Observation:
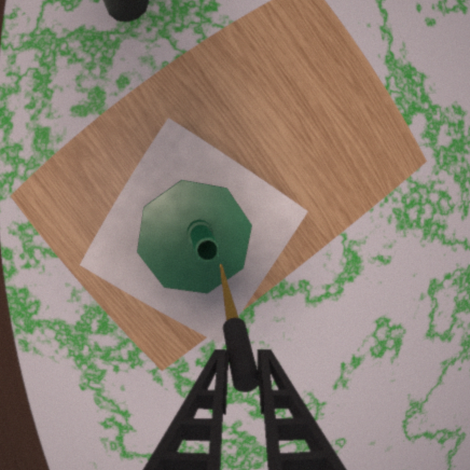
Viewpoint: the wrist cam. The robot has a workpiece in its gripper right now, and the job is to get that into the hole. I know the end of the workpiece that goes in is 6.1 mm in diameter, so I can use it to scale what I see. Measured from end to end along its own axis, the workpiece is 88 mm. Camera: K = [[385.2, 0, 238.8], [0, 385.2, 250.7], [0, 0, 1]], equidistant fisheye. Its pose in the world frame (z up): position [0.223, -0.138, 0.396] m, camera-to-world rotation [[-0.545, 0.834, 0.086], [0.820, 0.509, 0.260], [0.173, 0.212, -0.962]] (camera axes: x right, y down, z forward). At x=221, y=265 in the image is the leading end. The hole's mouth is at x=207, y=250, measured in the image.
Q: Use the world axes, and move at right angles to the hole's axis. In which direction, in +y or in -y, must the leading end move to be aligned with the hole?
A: -y
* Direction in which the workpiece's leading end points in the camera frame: [-0.14, -0.45, 0.88]
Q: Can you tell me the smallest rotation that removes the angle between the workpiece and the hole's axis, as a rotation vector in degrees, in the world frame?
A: [7, -13, 0]
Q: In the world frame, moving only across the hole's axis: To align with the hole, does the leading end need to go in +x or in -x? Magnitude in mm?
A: 0 mm
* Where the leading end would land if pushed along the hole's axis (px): x=215, y=254
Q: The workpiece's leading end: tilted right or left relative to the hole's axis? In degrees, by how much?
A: 1° right
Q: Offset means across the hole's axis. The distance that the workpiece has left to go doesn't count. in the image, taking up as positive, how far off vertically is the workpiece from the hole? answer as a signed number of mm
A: -3 mm
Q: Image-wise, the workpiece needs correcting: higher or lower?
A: Higher
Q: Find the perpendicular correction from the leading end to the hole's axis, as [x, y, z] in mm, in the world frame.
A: [0.2, -5.8, 0.0]
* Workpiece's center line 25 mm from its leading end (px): x=226, y=290
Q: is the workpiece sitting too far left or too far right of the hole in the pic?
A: too far right
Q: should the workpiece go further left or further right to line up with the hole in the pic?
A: further left
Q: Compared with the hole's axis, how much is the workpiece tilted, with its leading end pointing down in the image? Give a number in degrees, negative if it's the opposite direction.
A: -15
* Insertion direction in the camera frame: [-0.17, -0.21, 0.96]
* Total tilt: 15°
